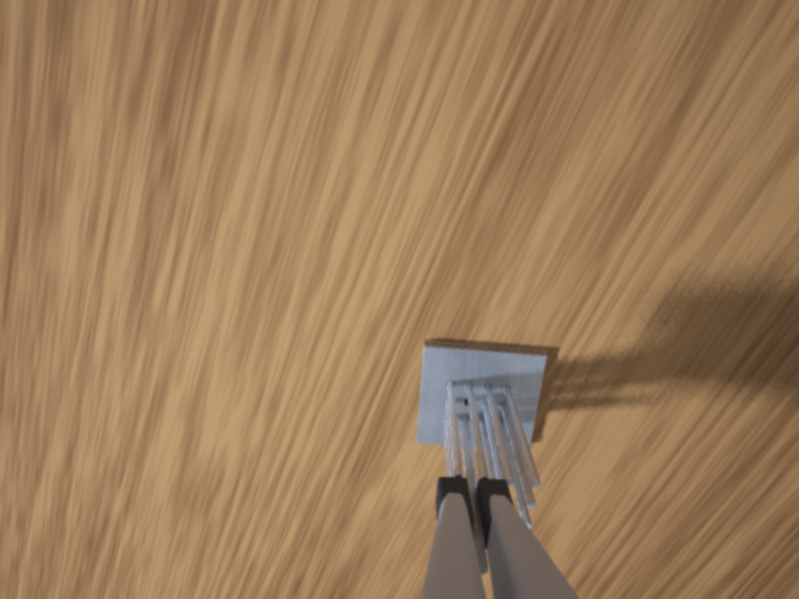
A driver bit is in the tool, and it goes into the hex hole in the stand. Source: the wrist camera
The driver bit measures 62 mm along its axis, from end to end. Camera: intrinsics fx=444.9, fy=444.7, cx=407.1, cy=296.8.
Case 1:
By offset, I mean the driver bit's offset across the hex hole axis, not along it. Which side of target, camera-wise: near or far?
Near.
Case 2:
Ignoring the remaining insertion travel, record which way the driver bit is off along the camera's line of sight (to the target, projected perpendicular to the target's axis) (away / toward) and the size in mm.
Toward, 4.1 mm
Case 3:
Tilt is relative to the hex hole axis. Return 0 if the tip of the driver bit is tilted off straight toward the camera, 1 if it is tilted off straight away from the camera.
1
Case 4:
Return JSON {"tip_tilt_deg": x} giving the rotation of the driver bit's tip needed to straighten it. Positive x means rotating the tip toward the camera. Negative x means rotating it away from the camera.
{"tip_tilt_deg": 2}
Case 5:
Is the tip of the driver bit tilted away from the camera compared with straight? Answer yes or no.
yes
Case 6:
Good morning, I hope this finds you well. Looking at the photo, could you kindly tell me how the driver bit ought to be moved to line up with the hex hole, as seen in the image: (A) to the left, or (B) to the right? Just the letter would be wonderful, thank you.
B
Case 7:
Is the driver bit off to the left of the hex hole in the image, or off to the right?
It's off to the left.
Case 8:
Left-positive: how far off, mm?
2.9 mm
